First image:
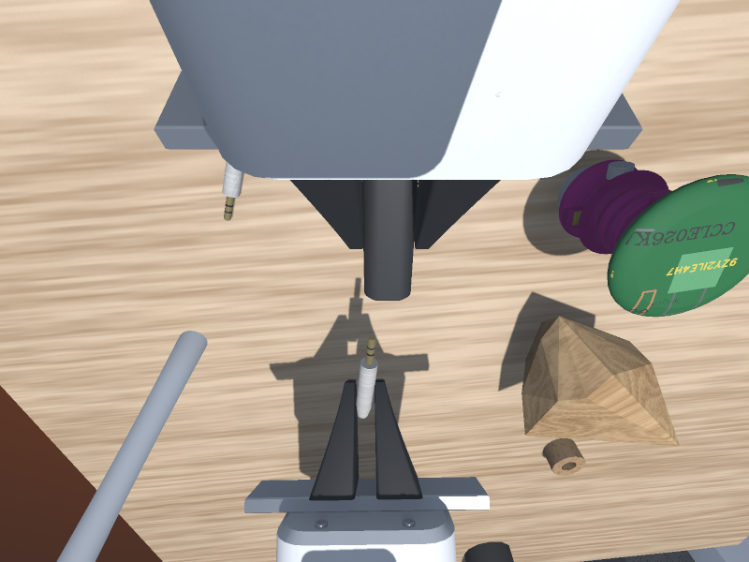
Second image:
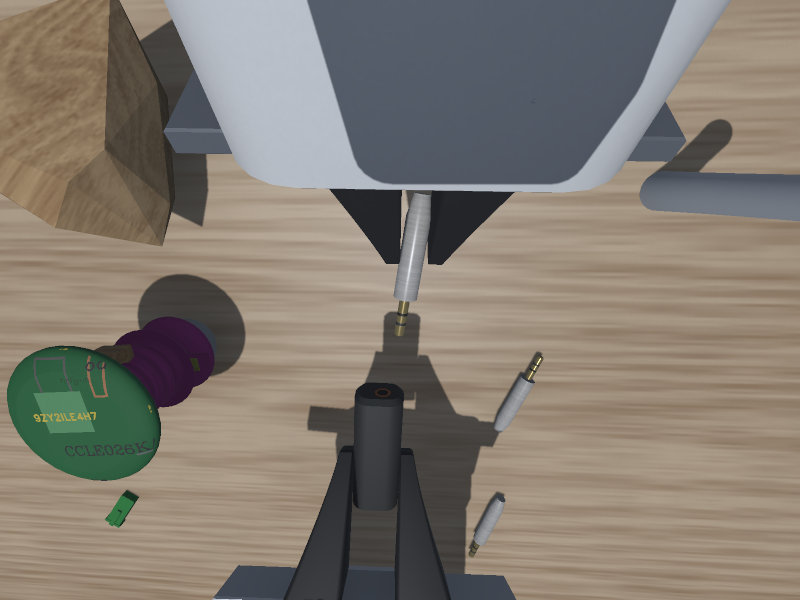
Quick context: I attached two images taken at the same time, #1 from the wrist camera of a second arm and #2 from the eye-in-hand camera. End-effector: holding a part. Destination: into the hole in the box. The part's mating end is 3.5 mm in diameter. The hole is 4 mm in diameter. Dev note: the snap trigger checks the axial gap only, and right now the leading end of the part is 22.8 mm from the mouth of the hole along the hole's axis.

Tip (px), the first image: (372, 338)
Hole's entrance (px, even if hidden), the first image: (384, 294)
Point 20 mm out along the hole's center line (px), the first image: (383, 333)
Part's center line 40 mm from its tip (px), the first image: (364, 403)
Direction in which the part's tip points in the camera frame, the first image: [0.10, -0.86, -0.50]
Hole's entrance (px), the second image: (382, 392)
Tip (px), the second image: (398, 334)
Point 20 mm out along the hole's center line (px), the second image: (384, 342)
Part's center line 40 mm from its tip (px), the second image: (418, 219)
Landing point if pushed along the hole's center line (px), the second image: (395, 392)
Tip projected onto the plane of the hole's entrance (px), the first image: (372, 293)
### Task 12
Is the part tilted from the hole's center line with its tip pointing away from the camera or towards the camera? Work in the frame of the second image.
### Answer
Away
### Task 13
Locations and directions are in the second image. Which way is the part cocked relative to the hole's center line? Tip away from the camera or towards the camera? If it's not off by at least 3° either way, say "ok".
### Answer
ok
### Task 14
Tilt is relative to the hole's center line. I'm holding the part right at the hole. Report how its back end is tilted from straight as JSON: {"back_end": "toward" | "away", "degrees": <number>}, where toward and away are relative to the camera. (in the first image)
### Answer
{"back_end": "toward", "degrees": 2}
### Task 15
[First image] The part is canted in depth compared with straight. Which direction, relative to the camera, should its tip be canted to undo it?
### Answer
Toward the camera
